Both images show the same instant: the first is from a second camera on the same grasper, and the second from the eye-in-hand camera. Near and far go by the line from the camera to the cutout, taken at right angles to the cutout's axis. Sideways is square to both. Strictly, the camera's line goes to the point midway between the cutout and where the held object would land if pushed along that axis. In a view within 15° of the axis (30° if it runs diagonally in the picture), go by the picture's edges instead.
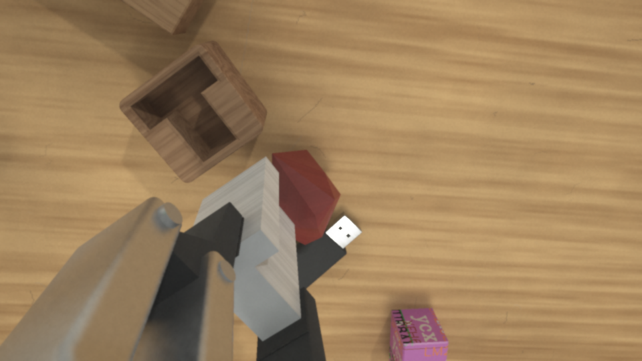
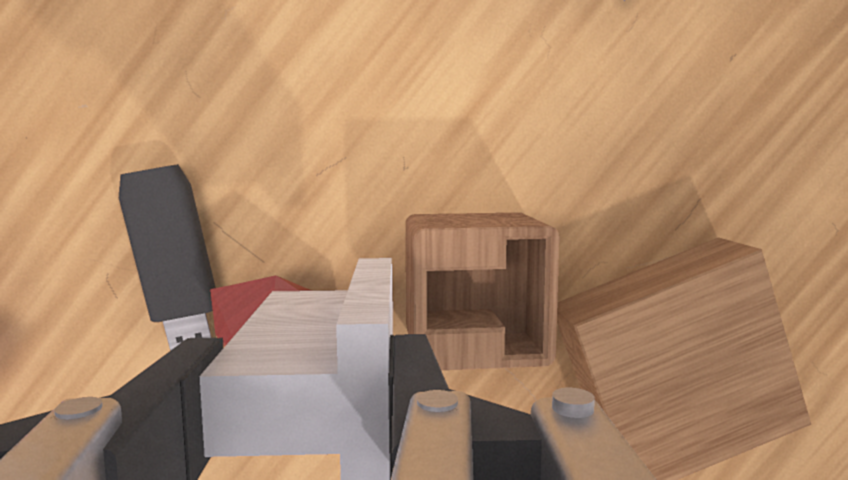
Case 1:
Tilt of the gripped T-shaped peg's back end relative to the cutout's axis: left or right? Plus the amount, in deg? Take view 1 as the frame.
Right, 2.6°
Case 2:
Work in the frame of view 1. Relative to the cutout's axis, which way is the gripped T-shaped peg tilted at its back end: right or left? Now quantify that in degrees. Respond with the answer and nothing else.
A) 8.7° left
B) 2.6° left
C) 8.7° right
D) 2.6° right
D
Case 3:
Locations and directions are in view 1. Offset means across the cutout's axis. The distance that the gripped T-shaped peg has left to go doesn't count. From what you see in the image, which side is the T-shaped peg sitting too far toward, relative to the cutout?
The right
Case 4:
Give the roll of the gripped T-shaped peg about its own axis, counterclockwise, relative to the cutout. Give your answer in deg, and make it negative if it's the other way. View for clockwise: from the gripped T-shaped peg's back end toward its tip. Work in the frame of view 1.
0.0
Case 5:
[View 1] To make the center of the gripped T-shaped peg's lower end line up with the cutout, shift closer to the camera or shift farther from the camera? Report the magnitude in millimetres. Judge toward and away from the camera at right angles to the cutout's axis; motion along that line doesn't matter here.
Closer, 17.7 mm
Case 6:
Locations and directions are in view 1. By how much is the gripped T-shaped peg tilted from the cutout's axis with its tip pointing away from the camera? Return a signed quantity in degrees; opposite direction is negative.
-2.0
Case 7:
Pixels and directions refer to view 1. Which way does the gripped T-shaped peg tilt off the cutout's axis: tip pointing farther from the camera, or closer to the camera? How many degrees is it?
Closer, 2.0°
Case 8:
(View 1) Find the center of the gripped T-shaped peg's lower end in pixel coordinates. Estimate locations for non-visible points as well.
[258, 206]
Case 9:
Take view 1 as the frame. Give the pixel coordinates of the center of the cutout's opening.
[192, 117]
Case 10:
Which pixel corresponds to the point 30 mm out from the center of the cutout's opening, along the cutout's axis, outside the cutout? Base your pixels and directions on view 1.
[170, 140]
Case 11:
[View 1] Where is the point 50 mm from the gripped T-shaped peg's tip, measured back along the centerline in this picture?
[249, 295]
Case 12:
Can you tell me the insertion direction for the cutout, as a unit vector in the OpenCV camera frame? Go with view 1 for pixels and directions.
[-0.07, -0.34, 0.94]
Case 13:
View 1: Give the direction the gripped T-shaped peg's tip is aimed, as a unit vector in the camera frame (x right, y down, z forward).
[-0.09, -0.39, 0.92]
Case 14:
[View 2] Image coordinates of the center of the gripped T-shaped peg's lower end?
[333, 317]
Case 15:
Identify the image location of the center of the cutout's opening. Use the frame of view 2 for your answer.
[486, 299]
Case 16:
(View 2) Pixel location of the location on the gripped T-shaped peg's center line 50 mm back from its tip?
[296, 414]
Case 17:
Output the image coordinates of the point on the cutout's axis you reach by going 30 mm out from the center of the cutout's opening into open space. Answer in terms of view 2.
[517, 339]
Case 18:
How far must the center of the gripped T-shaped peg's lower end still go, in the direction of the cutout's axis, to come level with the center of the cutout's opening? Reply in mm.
8.1 mm
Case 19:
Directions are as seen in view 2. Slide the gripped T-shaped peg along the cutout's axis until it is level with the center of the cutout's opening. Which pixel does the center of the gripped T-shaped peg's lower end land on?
[334, 307]
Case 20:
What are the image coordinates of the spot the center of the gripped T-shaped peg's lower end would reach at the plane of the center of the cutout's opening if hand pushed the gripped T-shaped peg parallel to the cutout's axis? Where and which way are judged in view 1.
[259, 198]
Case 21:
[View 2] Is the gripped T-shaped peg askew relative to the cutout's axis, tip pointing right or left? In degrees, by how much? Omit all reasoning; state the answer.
Right, 3.0°
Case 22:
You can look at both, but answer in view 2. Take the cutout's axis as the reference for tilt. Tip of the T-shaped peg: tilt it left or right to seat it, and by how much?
Left by 3.0°
